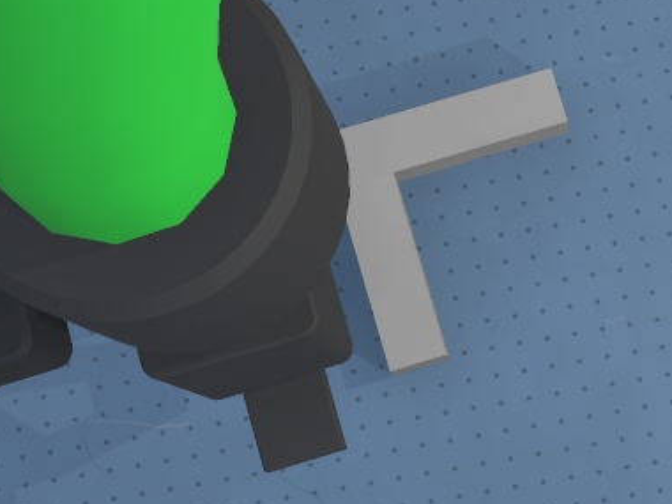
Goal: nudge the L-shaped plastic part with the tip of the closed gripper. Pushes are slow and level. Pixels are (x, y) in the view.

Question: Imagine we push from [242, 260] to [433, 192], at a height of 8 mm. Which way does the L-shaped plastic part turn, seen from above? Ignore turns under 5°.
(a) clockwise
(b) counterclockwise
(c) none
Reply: c
